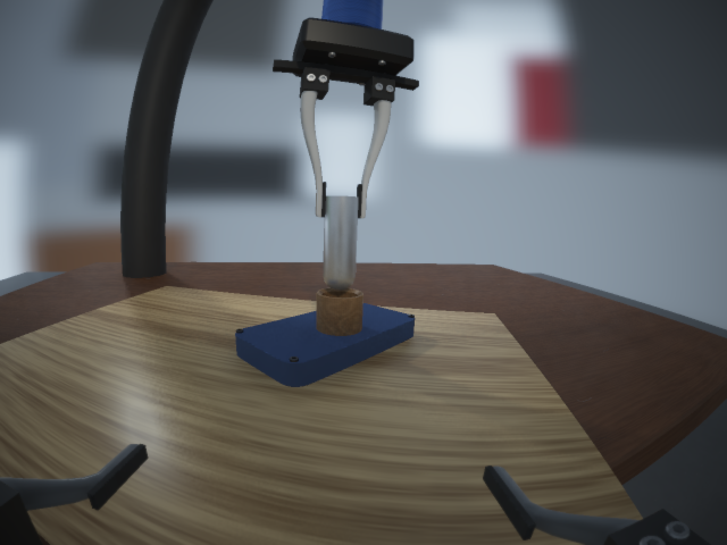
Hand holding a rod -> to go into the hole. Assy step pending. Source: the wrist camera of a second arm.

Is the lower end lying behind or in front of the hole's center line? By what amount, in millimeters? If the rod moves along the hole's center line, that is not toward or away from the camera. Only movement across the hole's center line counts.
Hard to tell from this view: probably between 7 mm in front and 7 mm behind. I'd look again from closer, or from another side.
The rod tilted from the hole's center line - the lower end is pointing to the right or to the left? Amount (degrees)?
0°
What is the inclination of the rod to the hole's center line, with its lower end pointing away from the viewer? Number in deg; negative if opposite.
0
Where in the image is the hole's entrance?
(340, 292)
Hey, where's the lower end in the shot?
(338, 290)
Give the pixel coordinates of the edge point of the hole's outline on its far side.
(340, 288)
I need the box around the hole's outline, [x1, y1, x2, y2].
[321, 288, 358, 296]
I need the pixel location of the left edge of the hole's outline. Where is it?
(321, 291)
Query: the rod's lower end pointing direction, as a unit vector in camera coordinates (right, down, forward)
[-0.04, 0.98, 0.17]
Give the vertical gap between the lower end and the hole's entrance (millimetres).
1
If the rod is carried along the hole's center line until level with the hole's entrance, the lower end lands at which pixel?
(338, 291)
